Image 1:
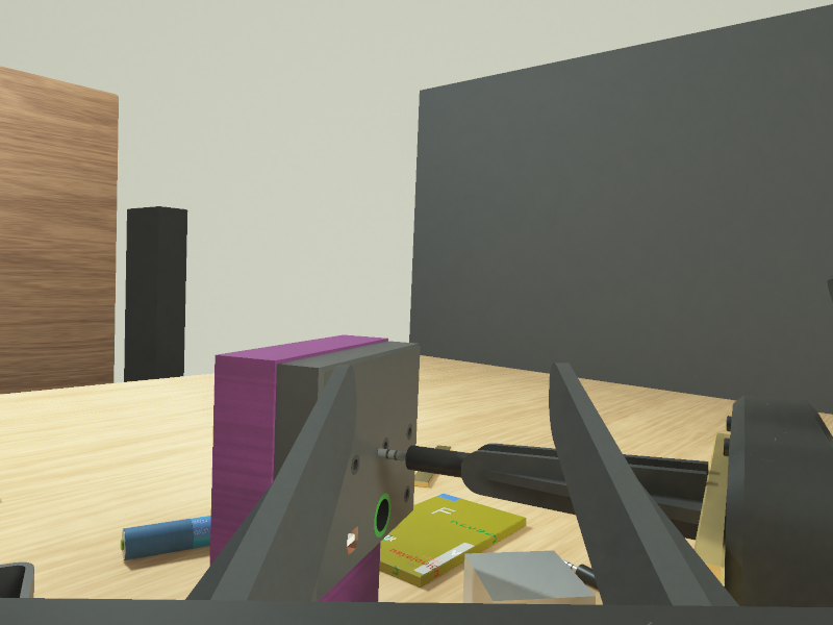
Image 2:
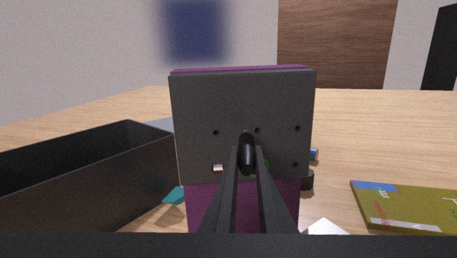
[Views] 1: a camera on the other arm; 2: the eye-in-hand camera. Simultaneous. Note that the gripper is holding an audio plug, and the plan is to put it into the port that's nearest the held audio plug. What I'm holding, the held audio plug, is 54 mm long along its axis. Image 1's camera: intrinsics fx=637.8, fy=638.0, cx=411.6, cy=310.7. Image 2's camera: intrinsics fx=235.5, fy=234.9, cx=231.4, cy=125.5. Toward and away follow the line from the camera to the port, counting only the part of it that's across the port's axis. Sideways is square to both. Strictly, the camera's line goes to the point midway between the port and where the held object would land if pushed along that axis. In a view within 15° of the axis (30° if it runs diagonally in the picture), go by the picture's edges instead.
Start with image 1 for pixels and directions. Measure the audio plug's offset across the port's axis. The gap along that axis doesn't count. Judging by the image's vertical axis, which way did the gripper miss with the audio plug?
Down
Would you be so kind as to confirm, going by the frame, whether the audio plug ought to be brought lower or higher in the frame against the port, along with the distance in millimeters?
Higher, 2.6 mm
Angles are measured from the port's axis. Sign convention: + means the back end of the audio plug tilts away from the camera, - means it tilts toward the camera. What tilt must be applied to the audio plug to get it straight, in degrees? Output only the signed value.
+8
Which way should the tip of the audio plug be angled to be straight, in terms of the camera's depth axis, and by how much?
Toward the camera, 8°
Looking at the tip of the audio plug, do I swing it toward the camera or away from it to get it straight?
Toward
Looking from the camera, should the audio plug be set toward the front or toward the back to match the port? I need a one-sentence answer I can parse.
It should be set toward the back.
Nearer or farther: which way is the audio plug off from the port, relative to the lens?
Nearer
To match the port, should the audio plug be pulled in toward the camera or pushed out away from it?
Pushed out
